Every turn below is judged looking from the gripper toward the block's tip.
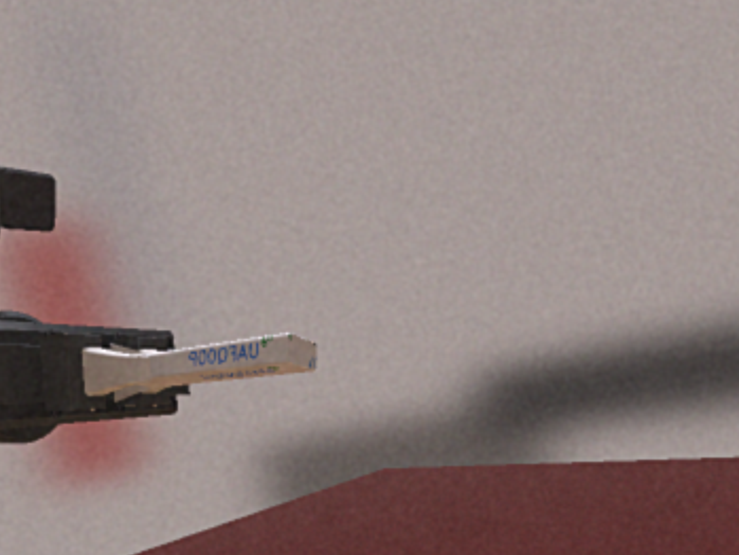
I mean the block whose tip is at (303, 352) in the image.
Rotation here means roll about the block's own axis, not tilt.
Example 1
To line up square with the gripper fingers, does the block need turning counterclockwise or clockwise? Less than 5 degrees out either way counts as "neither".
Clockwise
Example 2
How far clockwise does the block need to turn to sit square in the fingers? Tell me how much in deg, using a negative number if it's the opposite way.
11
